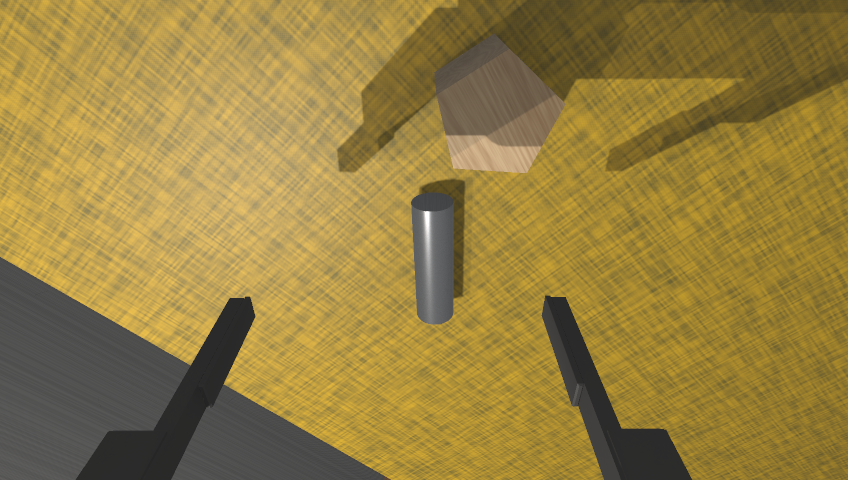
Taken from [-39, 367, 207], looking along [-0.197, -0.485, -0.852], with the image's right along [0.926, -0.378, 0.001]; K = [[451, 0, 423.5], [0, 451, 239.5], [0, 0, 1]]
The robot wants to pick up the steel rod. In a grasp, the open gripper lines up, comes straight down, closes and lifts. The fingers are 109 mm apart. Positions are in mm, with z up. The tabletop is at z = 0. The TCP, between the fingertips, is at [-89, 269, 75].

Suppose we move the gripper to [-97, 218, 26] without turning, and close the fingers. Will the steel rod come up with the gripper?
No.

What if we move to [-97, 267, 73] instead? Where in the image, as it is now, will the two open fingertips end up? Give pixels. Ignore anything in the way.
[240, 312] and [524, 311]

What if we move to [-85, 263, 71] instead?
[273, 307] and [554, 306]
